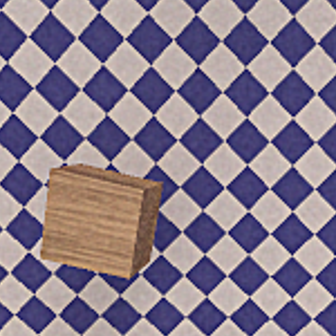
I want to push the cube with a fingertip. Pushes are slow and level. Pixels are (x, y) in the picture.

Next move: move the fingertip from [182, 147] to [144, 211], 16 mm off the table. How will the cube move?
It slides, and turns clockwise by about 20° (seen from above).
